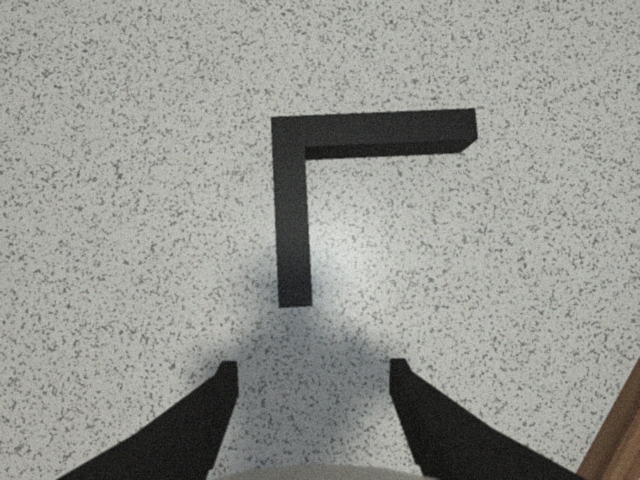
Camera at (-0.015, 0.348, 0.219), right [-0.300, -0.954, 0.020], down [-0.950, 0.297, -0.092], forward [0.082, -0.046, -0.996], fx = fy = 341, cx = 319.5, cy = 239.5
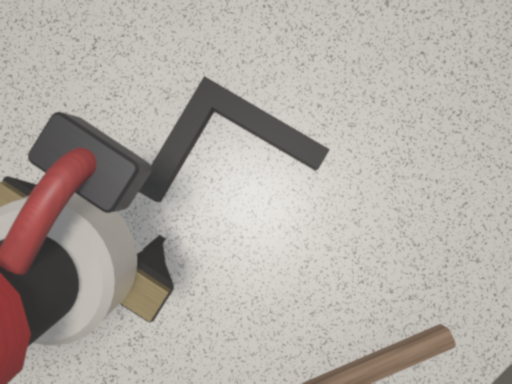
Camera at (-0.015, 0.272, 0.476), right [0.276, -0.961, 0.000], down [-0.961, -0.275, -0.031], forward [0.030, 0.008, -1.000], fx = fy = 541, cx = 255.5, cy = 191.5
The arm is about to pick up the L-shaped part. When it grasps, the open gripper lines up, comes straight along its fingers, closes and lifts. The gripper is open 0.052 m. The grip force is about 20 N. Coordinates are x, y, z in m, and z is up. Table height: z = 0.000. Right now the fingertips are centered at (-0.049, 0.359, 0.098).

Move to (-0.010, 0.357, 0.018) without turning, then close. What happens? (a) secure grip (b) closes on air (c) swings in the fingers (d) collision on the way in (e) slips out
a

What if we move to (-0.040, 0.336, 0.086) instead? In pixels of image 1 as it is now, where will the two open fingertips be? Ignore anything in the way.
(295, 324) and (430, 322)

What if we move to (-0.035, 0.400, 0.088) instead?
(124, 367) and (265, 364)

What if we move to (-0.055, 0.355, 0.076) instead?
(261, 372) and (389, 370)
